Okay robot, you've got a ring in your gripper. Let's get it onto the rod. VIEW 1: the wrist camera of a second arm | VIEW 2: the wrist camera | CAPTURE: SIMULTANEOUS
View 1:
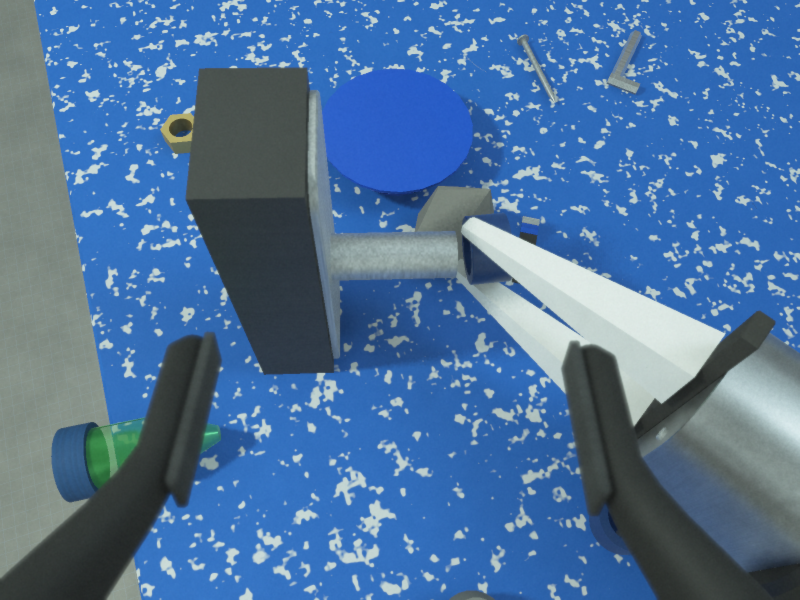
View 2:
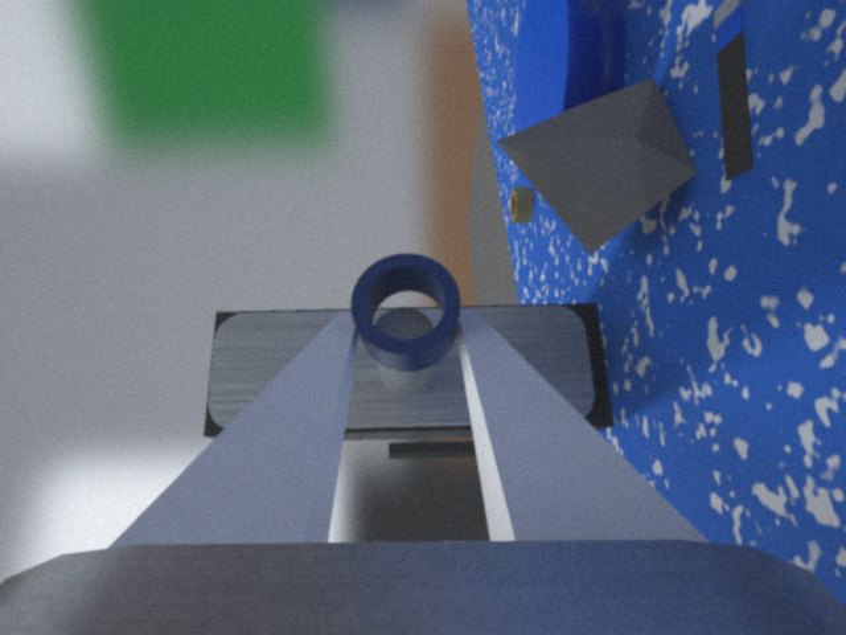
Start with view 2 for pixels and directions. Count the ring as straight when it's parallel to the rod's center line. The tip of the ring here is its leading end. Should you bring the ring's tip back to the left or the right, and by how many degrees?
The left, 2.1°

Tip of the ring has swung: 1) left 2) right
2

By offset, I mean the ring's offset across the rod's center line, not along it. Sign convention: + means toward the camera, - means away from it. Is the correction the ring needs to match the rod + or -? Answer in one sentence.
The correction is +.

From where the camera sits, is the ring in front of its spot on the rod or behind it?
behind

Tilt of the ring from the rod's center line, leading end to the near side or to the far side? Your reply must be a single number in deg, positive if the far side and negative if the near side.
-3.7

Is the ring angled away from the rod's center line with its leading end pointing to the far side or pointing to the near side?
Near side
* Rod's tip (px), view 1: (454, 254)
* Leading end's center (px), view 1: (467, 250)
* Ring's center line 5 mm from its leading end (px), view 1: (479, 249)
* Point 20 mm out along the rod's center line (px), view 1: (504, 253)
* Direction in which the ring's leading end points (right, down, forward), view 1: [-0.99, 0.10, -0.04]
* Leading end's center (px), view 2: (408, 323)
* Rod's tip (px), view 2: (403, 337)
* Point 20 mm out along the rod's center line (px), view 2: (401, 316)
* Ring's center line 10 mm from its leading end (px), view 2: (406, 310)
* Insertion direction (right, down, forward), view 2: [0.00, 0.32, 0.95]
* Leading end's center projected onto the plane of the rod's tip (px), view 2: (408, 329)
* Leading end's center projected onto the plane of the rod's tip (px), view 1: (454, 251)
